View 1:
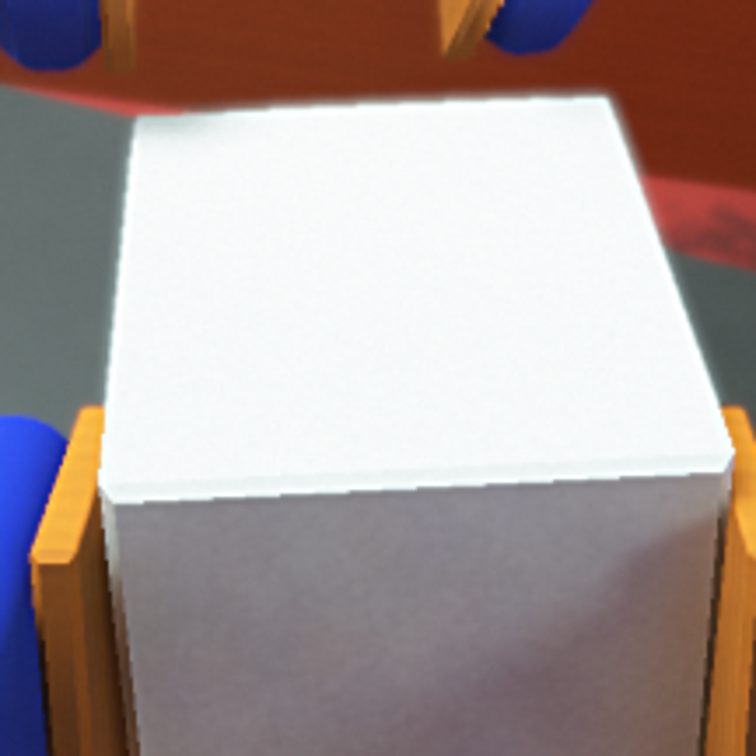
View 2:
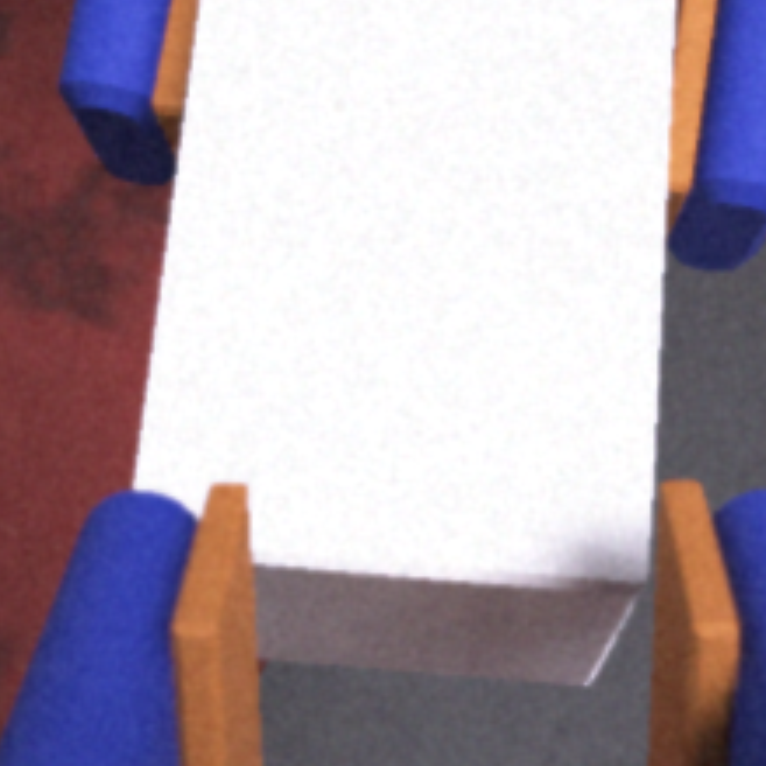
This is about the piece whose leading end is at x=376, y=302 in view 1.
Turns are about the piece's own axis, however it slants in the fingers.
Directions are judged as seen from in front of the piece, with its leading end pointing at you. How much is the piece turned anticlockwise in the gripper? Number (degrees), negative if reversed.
-1
